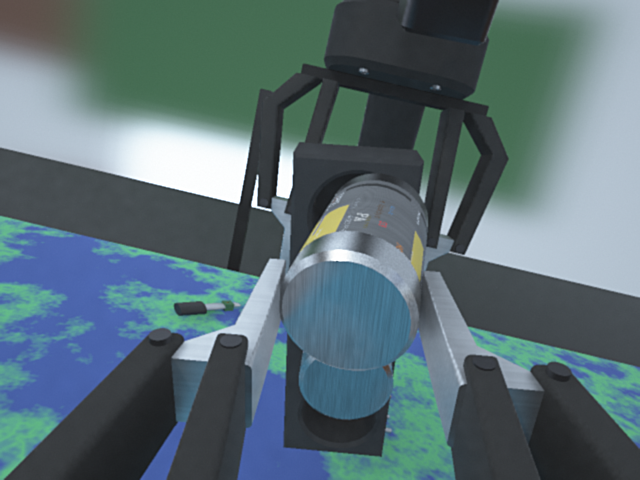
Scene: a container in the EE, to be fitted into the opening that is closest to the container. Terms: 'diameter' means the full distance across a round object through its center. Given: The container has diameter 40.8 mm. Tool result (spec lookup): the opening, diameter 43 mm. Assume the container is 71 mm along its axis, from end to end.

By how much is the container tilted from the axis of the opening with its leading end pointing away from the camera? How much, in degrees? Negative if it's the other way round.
-3
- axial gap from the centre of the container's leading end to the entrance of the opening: 22 mm
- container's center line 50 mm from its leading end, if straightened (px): (386,272)

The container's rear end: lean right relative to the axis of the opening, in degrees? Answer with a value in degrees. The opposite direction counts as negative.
-11

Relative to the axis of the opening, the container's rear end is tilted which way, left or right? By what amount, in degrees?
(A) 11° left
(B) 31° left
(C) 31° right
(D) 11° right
A
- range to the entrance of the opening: 21.5 cm

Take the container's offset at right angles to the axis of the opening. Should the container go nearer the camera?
No

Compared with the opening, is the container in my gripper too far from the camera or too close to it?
It's too close to the camera.
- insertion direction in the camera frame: [0.07, -0.38, 0.92]
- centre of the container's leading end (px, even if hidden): (378,219)
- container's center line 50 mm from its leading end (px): (357,279)
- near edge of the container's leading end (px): (374,176)
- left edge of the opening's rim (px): (311,223)
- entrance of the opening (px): (356,219)
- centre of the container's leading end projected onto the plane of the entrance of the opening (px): (375,203)
